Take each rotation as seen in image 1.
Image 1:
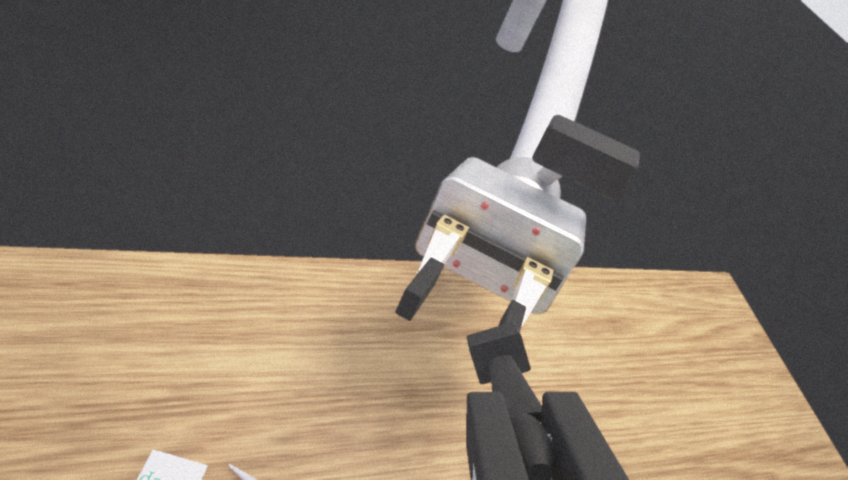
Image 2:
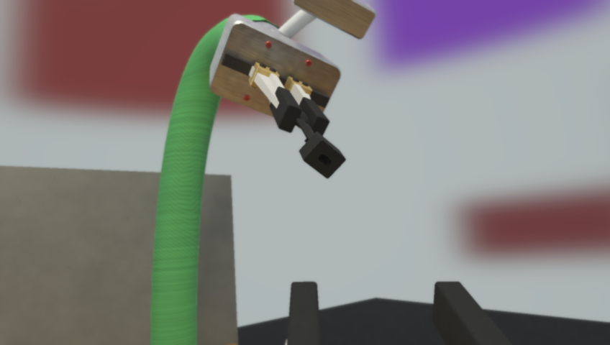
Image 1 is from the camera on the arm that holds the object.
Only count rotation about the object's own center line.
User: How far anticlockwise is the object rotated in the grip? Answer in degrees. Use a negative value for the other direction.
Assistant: 17
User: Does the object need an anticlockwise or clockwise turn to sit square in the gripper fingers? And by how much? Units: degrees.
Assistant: 17° clockwise
